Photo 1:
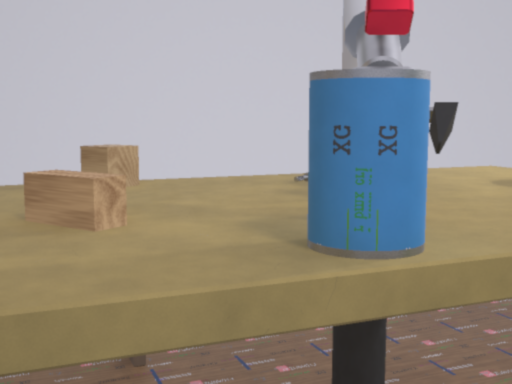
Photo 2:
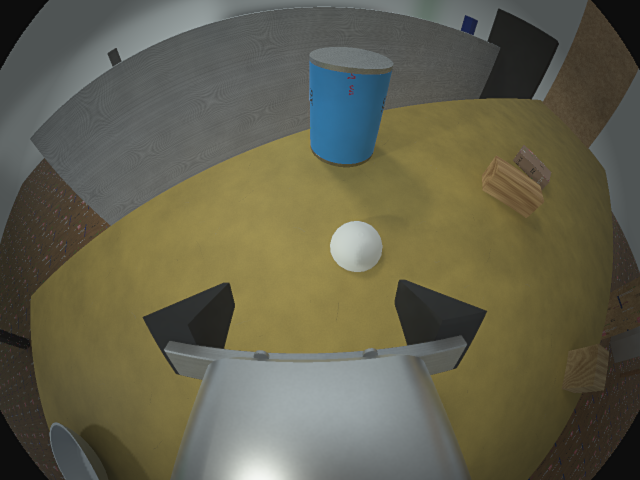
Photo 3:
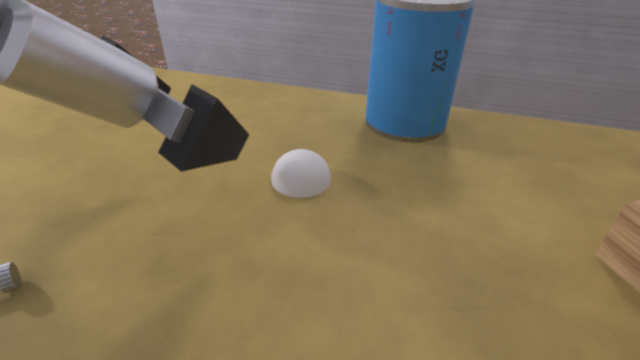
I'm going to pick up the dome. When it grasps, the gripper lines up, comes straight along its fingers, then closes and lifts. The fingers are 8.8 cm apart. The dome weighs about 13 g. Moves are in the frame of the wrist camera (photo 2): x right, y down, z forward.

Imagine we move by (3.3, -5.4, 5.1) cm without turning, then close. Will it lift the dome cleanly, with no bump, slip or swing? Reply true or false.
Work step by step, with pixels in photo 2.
Open fingertips: (300, 205) and (413, 206)
Their height above the table: 3.5 cm
Way in: clear.
Between the pads: nothing. They close 1.0 cm to the side of it.
Answer: false

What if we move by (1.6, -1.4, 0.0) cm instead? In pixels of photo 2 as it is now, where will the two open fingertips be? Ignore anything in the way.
(260, 270) and (424, 265)

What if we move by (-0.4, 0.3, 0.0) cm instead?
(225, 299) and (388, 297)

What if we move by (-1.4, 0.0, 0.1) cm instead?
(210, 292) and (371, 292)

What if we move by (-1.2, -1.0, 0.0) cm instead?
(212, 275) and (376, 274)

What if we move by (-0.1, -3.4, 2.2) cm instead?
(242, 232) and (383, 230)

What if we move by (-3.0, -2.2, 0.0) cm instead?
(184, 251) and (341, 250)

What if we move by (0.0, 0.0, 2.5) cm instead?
(246, 285) and (383, 283)
